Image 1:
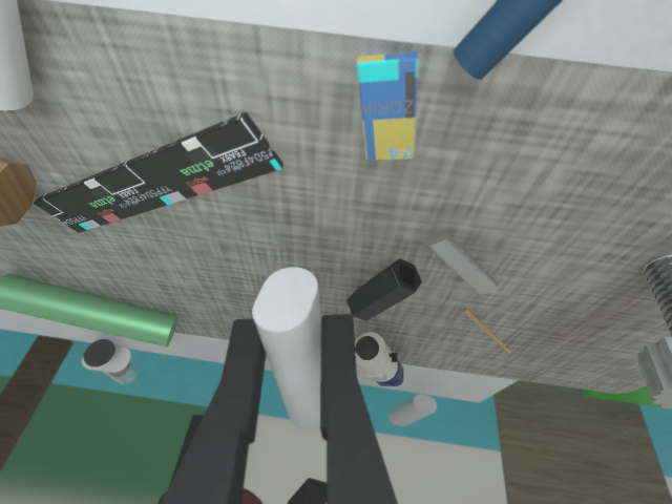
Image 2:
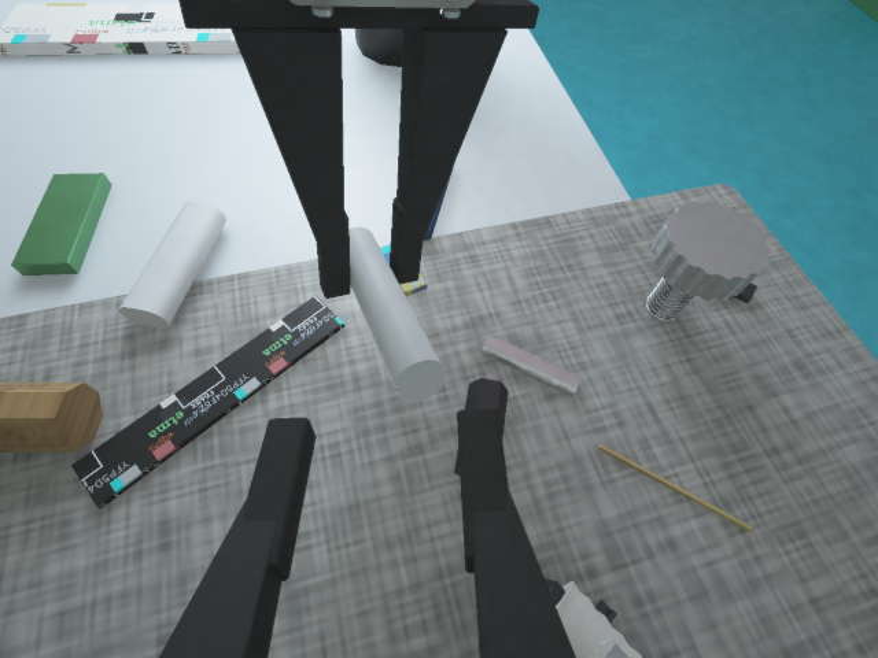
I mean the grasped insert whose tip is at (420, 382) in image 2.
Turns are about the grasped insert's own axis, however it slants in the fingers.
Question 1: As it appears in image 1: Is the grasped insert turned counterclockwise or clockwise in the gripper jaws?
Clockwise
